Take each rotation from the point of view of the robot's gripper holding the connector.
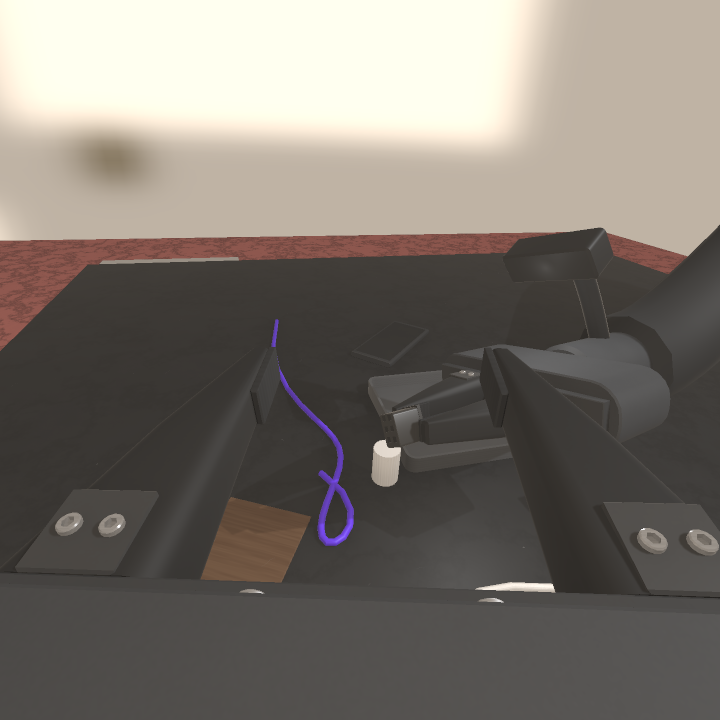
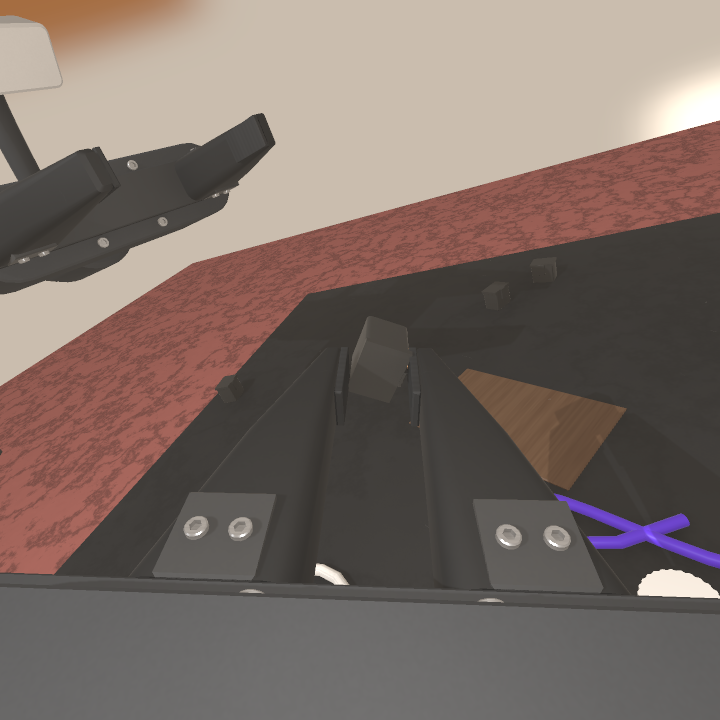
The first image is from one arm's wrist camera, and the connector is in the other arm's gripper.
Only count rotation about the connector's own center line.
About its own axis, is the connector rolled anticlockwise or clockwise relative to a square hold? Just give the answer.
clockwise
